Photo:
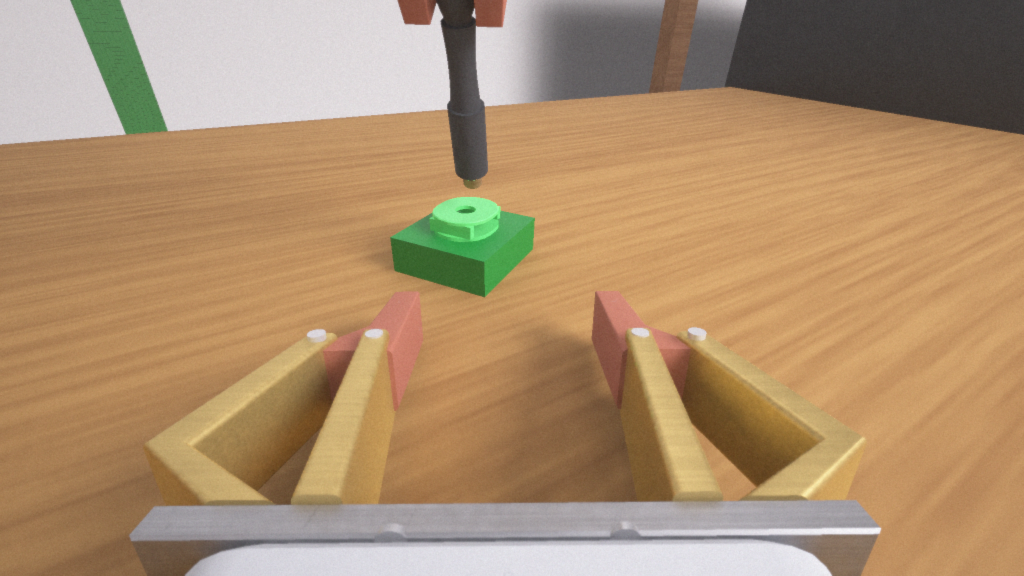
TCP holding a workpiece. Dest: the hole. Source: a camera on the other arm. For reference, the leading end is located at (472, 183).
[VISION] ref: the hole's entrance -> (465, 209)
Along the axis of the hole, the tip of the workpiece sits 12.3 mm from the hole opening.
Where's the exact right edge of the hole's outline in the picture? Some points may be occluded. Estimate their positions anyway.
(476, 209)

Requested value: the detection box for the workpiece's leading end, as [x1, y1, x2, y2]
[463, 177, 481, 188]

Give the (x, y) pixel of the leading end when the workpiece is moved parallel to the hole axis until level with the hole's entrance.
(473, 209)

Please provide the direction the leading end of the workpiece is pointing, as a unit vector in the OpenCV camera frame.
[0.00, 0.60, 0.80]

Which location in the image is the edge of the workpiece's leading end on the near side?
(473, 188)

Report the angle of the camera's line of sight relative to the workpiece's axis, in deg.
50 deg

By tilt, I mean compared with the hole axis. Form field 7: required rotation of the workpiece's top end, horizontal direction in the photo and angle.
Right, 3°

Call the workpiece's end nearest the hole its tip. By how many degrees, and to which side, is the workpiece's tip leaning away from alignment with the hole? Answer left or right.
3 degrees, right

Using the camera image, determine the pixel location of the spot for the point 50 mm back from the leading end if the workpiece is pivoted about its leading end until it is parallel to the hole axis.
(470, 55)

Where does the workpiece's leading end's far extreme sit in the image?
(472, 177)

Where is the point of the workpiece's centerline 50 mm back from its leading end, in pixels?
(462, 70)

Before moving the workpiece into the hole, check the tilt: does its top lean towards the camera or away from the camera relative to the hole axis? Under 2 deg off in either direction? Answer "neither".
towards

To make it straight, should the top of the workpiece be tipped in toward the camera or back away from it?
It should be tipped 21 degrees back away from the camera.
